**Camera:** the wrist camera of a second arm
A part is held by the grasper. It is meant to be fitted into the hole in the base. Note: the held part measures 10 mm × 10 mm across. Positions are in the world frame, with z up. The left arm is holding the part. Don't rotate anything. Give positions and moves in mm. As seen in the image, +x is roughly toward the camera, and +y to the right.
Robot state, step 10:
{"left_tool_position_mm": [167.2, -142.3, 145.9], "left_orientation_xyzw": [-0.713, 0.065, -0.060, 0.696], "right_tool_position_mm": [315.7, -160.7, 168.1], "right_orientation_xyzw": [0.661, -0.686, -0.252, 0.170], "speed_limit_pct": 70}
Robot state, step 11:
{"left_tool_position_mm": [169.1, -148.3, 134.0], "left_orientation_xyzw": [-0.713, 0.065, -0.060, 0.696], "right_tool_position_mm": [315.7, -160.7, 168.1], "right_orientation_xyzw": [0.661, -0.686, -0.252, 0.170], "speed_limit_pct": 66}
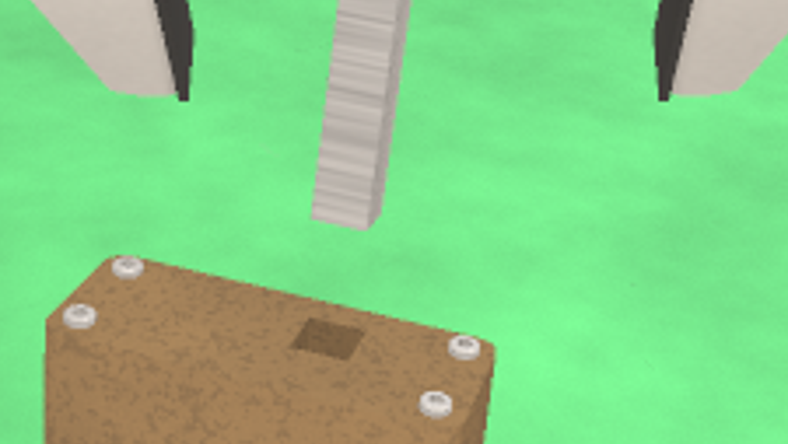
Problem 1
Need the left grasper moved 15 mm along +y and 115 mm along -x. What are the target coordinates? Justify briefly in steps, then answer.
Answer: Now at [169.1, -148.3, 134.0]
Move by [-115.0, 15.0, 0.0]
x: 169.1 - 115.0 = 54.1
y: -148.3 + 15.0 = -133.3
z: 134.0 + 0.0 = 134.0
Answer: [54.1, -133.3, 134.0]

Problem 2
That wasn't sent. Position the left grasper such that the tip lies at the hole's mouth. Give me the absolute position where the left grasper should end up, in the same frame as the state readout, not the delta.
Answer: [168.1, -149.4, 109.1]

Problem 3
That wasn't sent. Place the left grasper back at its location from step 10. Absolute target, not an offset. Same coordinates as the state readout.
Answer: [167.2, -142.3, 145.9]
